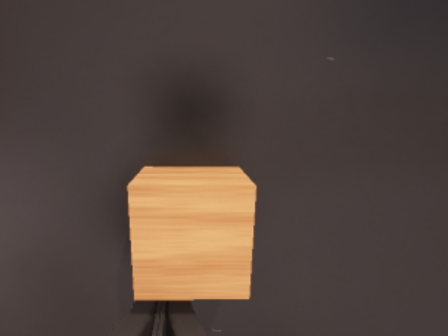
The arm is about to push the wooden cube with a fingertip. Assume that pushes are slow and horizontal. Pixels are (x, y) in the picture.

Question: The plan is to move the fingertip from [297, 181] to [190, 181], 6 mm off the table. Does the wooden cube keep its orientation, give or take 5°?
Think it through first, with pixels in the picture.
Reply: In the picture, it goes mostly left.
The center of mass is at [192, 227]. Projected to the push's height, it's at [191, 217].
The push's line passes above the center of mass.
Pushing left, above the center of mass, turns it counterclockwise.
Answer: No.
